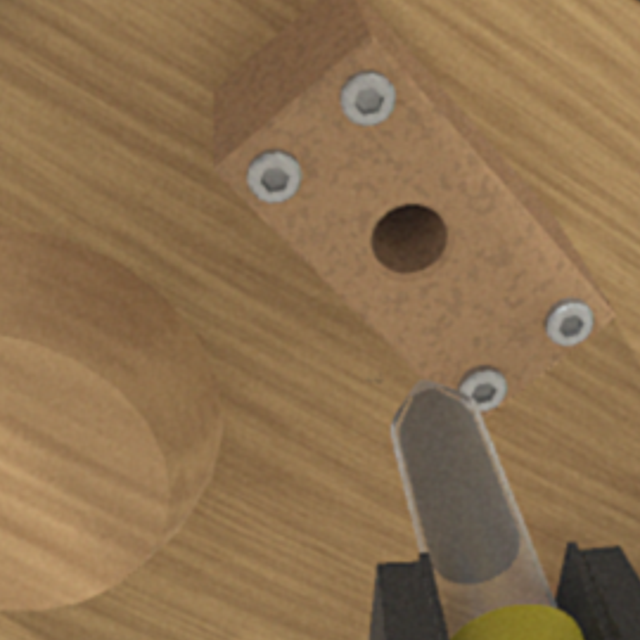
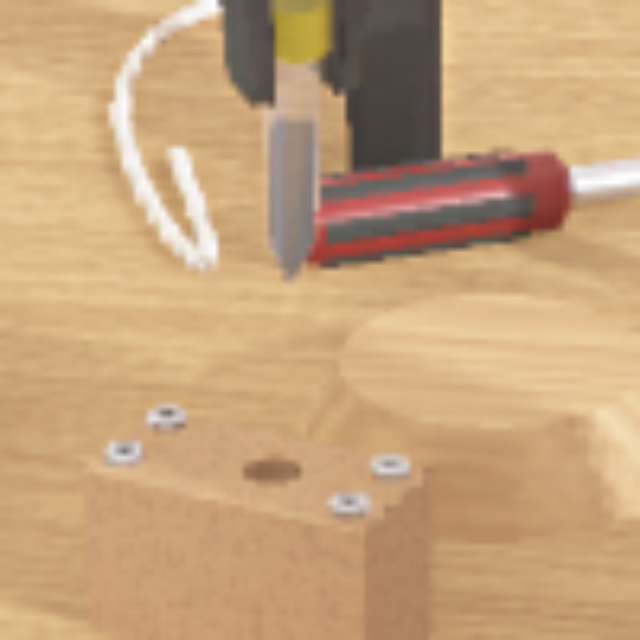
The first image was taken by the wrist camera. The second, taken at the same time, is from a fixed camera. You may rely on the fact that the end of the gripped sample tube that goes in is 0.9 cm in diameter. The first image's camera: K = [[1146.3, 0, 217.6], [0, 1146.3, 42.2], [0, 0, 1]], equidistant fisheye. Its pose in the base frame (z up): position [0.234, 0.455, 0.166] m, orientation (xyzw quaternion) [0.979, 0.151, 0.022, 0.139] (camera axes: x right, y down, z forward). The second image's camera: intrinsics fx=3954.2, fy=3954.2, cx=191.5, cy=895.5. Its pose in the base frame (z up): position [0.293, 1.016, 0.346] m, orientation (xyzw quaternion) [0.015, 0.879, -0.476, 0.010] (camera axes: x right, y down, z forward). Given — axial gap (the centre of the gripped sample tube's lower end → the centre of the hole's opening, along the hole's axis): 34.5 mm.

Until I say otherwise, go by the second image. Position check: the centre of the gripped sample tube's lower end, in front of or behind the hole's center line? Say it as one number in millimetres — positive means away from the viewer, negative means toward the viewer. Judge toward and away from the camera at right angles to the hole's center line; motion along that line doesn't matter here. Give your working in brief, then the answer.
The second image: tip at (290, 280), hole at (273, 467)
The first image: tip at (423, 388), hole at (410, 242)
Let g be the gap along the axis, d the offset away from the second image's camera, and s the offset to the right in the second image
s ≈ 3.6 mm
In the second image it looks 31.4 mm out along the axis: 0.89 g + 0.45 d = 31.4
In the first image it looks -3.7 mm across the axis (right is positive): -0.64 d - 0.77 s = -3.7
Solving: g = 34.5 mm, d = 1.4 mm
Final answer: +1.4
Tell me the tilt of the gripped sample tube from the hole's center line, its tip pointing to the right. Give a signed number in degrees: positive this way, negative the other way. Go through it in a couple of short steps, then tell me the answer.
Tip at (290, 280)
30 mm back along its center line: (293, 119)
If it were straight, that would be at (286, 113)
The difference has a component of 6.8 px to the right
At about 6.06 px/mm, that's 6.8 / 6.06 = 1.1 mm
Its tail end leans asin(1.1 / 30) = 2° that way, so its tip points to the left
Final answer: -2
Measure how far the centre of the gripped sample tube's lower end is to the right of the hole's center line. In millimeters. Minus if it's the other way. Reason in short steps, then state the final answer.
Tip at (290, 280), hole at (273, 467)
Gap along the axis ≈ 34.5 mm
Pushed straight in, it lands at (293, 463)
Its miss has a component of 20.6 px to the right
Scale that way ≈ 5.74 px/mm
Offset = 20.6 / 5.74 = 3.6 mm
Final answer: +3.6
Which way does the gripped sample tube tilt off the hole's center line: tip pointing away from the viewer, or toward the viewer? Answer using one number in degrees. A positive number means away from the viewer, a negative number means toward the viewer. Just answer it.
+5
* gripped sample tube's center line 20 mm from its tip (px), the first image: (457, 493)
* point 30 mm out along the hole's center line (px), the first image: (452, 363)
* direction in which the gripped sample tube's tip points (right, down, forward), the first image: [0.01, -0.19, 0.98]
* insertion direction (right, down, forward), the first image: [0.00, -0.28, 0.96]
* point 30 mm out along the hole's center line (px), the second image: (269, 309)
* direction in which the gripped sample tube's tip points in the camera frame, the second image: [-0.01, 0.79, 0.61]
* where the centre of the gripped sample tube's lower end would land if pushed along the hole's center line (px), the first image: (381, 243)
